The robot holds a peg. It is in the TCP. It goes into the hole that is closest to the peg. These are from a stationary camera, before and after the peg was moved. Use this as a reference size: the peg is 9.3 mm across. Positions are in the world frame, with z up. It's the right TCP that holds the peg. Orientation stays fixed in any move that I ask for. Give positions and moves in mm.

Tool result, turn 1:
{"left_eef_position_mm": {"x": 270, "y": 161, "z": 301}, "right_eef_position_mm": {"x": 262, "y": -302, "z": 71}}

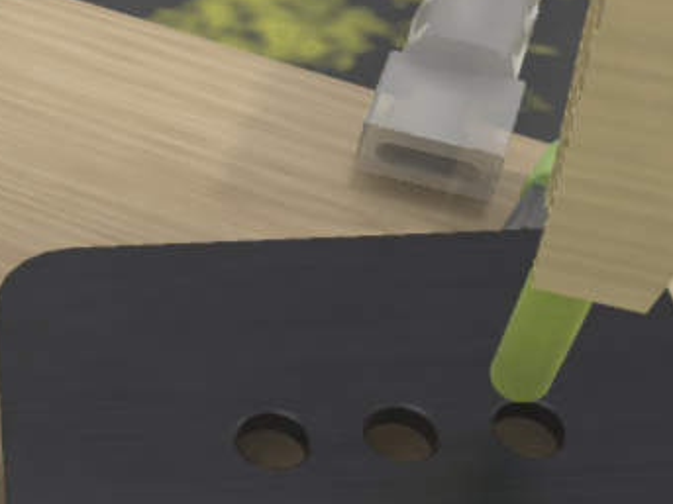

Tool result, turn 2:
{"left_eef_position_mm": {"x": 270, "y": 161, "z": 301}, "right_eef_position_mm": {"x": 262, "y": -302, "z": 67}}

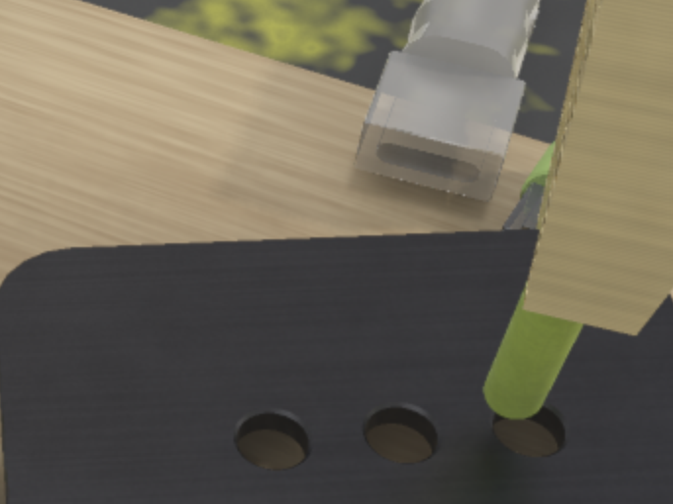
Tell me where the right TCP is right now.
{"x": 262, "y": -302, "z": 67}
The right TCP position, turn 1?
{"x": 262, "y": -302, "z": 71}
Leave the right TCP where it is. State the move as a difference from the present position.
{"x": 0, "y": 0, "z": 0}
